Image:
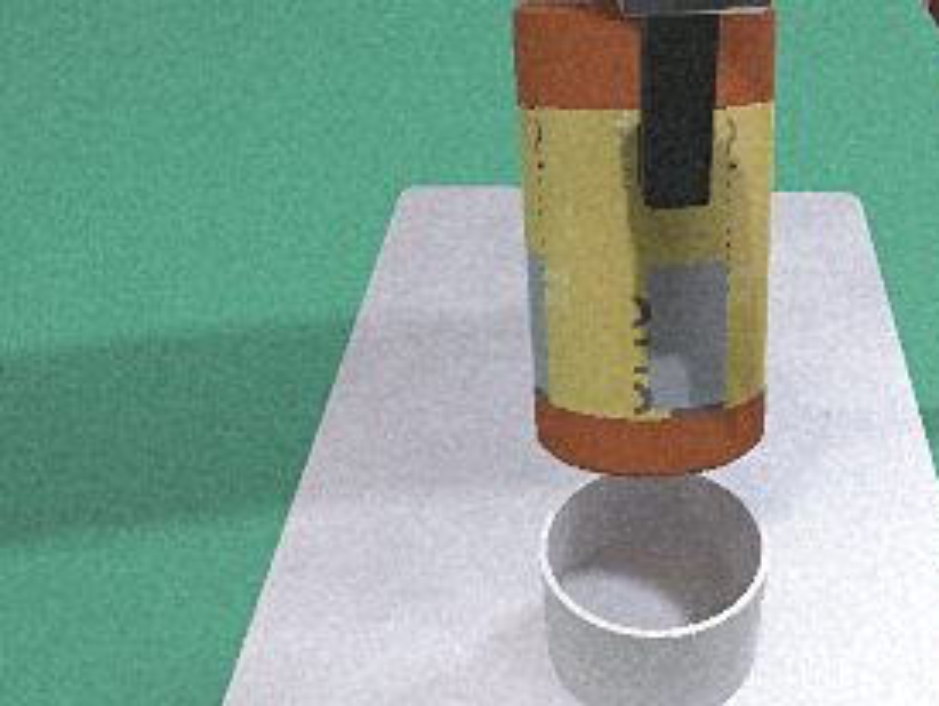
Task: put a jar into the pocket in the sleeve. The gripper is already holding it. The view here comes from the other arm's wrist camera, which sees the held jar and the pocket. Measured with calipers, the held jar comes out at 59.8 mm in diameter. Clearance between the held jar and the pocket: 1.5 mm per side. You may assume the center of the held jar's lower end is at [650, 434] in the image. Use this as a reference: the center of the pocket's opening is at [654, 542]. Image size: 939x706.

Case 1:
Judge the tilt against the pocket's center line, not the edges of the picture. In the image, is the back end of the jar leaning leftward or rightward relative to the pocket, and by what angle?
Leftward, 2°

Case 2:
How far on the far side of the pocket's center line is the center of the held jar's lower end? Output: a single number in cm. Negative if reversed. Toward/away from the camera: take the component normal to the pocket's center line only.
0.0

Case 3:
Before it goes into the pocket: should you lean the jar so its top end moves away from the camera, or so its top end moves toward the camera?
toward
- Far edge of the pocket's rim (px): [655, 466]
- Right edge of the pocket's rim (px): [761, 544]
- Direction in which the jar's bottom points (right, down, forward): [0.01, 0.93, 0.37]
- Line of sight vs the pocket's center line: 41 deg
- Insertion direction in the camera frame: [-0.02, 0.73, 0.68]
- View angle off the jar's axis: 68 deg
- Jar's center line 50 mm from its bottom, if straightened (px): [652, 276]
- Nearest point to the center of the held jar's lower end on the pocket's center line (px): [656, 434]
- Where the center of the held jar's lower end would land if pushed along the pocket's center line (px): [648, 543]
